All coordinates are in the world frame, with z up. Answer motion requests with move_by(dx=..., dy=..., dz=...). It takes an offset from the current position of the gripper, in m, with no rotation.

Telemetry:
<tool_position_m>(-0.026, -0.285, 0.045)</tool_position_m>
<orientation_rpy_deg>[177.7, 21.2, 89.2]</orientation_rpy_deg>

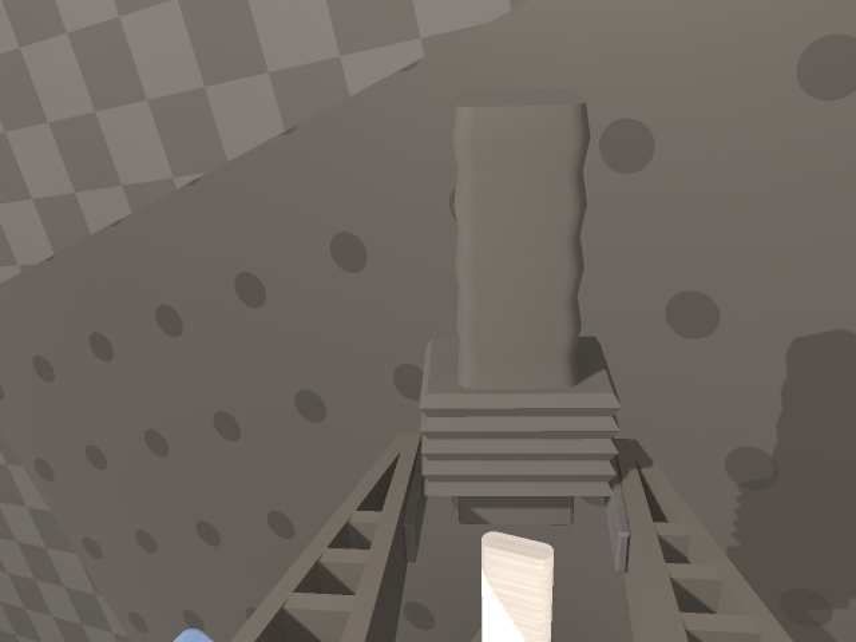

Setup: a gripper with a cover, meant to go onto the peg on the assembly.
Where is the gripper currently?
(-0.026, -0.285, 0.045)
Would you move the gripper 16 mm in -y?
move_by(dx=0.000, dy=-0.016, dz=0.000)
